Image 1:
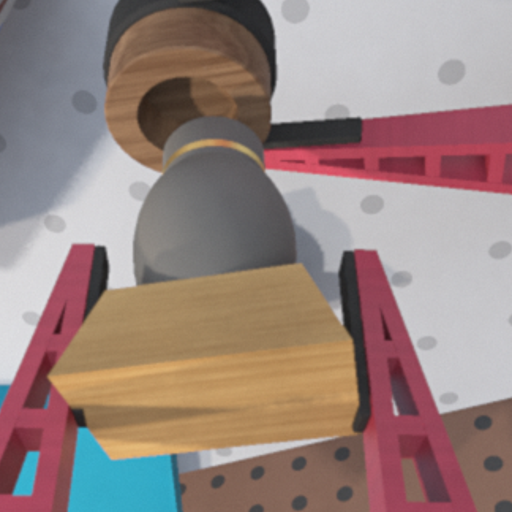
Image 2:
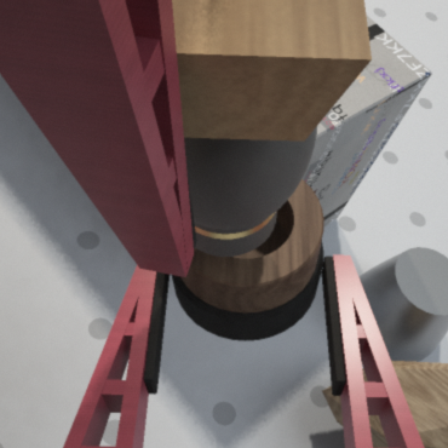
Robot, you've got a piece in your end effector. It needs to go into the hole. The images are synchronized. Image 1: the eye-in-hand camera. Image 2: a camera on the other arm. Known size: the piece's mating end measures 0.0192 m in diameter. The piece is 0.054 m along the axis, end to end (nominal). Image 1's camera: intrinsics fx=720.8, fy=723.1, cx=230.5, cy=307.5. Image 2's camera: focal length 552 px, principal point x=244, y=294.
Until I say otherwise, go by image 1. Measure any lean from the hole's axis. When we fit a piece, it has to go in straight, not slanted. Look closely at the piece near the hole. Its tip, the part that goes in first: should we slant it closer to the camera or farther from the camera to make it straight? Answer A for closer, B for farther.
A
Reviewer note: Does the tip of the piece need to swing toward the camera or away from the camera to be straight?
The tip needs to swing 2° toward the camera.
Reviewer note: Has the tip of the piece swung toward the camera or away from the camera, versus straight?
The tip has swung 2° away from the camera.
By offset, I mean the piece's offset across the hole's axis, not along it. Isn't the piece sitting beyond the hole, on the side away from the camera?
Yes
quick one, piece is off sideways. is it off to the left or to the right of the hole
to the right
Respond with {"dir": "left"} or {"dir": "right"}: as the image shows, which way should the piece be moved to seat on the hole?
{"dir": "left"}
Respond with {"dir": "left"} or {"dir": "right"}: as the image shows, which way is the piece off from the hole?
{"dir": "right"}
